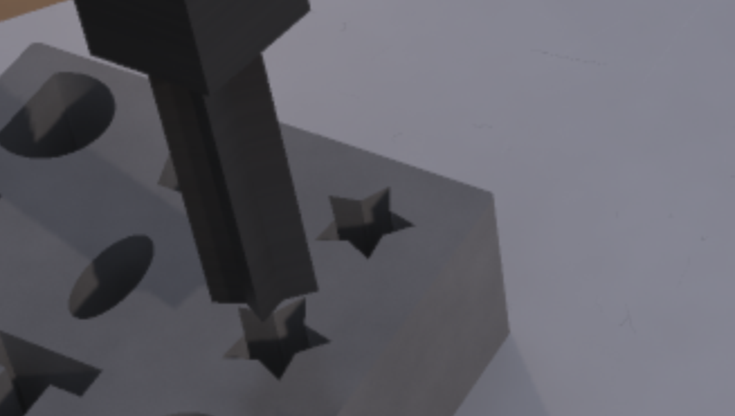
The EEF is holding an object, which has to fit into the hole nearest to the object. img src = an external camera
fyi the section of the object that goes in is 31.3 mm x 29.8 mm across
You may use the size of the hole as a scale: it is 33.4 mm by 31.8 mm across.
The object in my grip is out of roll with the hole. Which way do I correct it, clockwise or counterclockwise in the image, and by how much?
Counterclockwise, by 6°.
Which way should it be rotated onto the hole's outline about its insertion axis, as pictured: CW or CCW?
CCW
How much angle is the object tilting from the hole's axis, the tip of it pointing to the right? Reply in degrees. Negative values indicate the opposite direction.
1
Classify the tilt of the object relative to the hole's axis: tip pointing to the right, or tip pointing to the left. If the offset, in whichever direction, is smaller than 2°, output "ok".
ok
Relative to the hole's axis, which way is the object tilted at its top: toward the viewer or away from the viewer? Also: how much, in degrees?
away, 7°
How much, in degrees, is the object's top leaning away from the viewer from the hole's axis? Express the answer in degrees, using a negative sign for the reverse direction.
7
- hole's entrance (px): (275, 336)
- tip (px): (266, 285)
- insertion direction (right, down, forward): [0.06, 0.66, 0.75]
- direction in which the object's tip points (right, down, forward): [0.11, 0.73, 0.67]
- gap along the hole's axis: 22.1 mm
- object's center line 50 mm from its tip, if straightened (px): (237, 163)
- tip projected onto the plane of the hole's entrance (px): (278, 335)
